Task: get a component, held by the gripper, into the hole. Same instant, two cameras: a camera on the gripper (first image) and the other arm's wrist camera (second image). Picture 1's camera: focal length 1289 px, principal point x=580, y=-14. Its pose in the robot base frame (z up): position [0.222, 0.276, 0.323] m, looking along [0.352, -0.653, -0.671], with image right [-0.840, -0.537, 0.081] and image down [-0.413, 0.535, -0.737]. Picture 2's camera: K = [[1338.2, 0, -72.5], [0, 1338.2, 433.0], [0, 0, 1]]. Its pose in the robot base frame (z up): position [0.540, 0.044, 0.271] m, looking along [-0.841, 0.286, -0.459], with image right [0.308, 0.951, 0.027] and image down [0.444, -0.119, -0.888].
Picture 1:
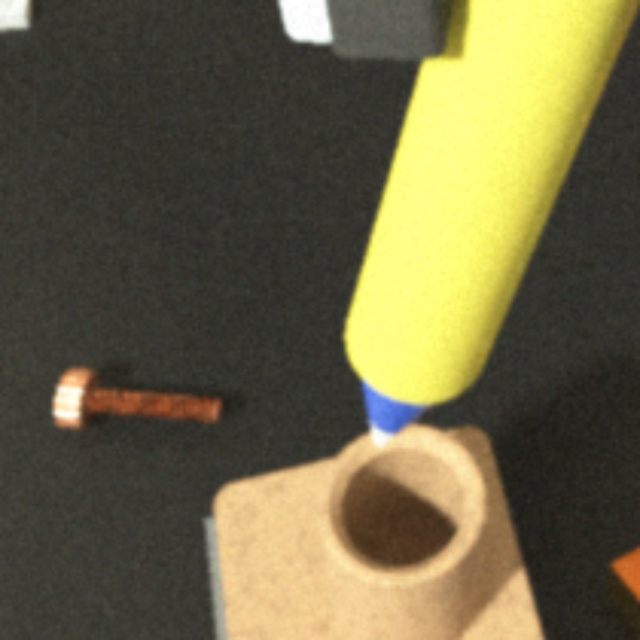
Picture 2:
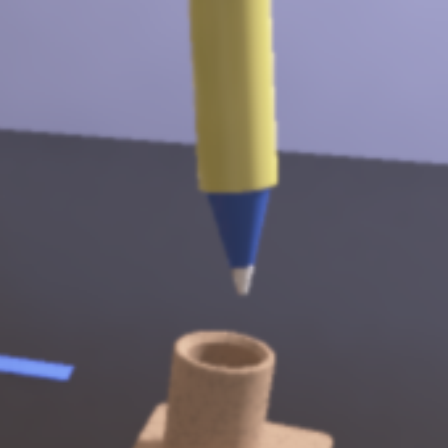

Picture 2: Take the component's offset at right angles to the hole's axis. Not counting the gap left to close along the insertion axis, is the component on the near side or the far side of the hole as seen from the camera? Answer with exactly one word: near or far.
near

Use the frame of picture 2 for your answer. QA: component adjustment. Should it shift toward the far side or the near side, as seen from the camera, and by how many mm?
Far side, 2 mm

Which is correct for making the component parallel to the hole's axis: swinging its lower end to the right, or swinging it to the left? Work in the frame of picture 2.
left

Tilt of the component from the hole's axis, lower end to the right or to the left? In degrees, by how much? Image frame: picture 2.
right, 10°

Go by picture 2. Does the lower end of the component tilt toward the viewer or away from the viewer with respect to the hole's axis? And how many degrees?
toward, 5°
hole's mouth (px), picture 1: x=403, y=499
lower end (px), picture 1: x=380, y=440
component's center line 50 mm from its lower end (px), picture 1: x=459, y=222
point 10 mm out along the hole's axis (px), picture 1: x=402, y=466
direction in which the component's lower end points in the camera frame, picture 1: [-0.28, 0.71, 0.64]
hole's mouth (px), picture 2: x=224, y=350
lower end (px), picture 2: x=242, y=292
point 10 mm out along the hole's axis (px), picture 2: x=229, y=312
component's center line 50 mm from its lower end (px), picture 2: x=232, y=77
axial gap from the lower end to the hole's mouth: 16 mm
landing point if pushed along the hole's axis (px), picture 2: x=234, y=354
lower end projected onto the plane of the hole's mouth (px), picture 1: x=383, y=495
